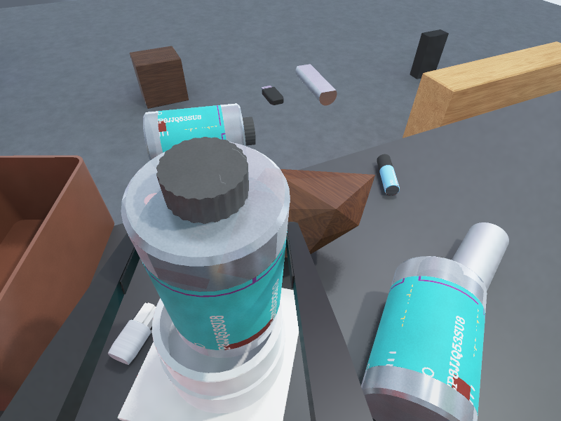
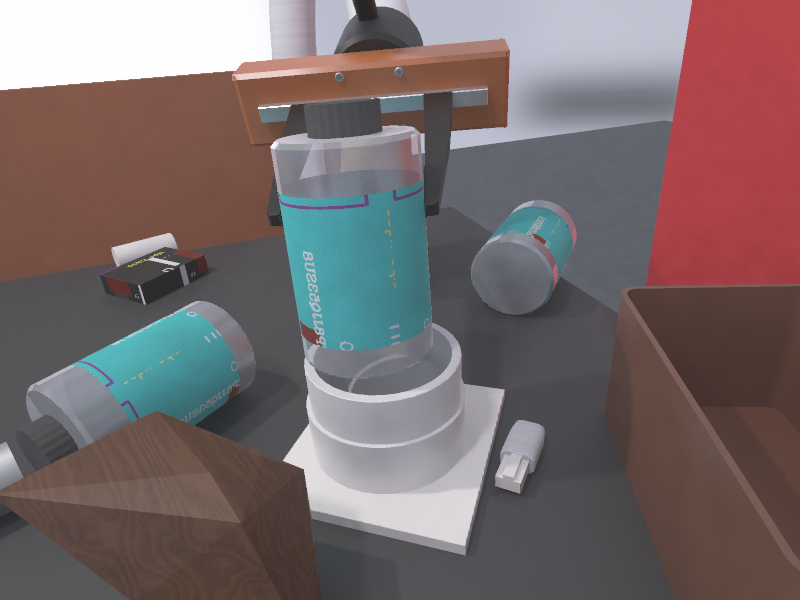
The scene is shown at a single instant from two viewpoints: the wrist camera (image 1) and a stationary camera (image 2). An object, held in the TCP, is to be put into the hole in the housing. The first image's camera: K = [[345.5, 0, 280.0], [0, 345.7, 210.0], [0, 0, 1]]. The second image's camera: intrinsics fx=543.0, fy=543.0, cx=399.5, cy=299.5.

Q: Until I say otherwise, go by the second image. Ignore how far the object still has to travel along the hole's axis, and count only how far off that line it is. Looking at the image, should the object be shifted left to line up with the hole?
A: No

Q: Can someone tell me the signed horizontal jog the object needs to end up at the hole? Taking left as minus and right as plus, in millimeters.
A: +5.8 mm

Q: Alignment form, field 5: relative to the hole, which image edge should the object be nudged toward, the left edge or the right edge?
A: Right edge

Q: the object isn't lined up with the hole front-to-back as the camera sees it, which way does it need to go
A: back, away from the camera

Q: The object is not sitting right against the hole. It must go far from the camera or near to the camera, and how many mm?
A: Far from the camera, by 1.8 mm.

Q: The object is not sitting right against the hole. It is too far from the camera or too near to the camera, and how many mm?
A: Too near to the camera, by 1.8 mm.

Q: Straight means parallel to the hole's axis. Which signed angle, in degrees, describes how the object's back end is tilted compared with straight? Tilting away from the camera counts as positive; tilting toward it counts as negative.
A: +5°

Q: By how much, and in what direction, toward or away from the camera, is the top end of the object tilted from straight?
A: 5° away from the camera
